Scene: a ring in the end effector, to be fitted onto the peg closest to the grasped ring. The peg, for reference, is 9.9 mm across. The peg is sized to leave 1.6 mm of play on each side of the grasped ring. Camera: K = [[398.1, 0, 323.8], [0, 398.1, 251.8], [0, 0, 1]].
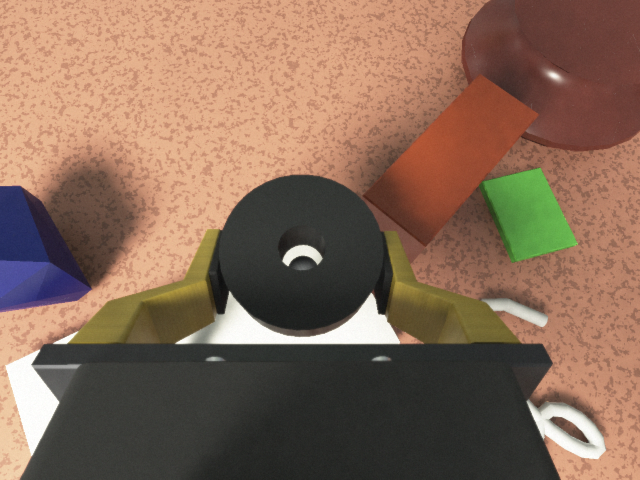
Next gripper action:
It's lined up and straight, so guide it straight on.
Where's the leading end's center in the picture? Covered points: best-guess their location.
(302, 264)
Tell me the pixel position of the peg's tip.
(303, 270)
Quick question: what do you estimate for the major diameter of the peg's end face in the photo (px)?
31
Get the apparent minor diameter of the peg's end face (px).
29
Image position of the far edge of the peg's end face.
(302, 255)
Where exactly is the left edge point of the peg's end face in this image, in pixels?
(287, 270)
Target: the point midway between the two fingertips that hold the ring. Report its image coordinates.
(302, 251)
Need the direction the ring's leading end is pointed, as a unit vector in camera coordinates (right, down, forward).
[-0.04, 0.31, 0.95]
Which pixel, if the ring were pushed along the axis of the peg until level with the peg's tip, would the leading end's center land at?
(302, 267)
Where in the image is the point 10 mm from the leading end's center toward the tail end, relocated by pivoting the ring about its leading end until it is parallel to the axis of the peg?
(302, 255)
